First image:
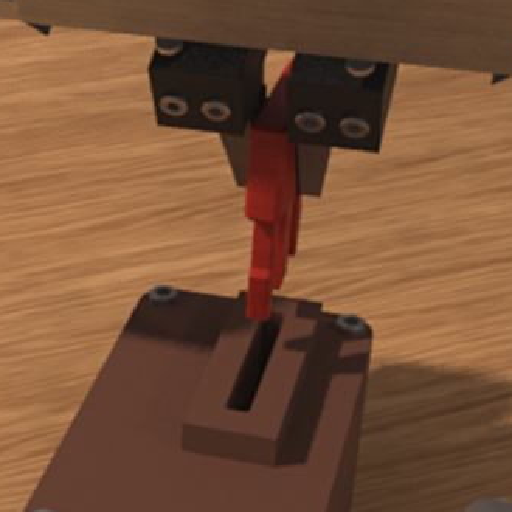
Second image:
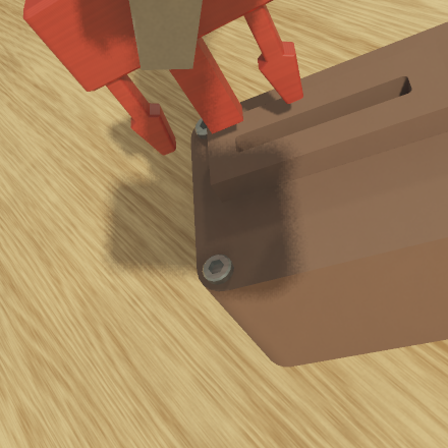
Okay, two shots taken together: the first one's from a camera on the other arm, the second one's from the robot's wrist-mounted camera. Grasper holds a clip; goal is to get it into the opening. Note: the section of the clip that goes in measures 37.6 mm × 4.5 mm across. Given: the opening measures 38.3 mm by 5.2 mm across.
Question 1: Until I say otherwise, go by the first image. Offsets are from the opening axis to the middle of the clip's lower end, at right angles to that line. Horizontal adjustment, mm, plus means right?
-2 mm
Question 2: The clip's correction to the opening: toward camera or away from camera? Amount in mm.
Toward camera, 18 mm.
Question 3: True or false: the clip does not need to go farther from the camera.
True
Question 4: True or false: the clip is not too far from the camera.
False
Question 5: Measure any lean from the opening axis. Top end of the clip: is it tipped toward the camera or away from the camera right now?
away
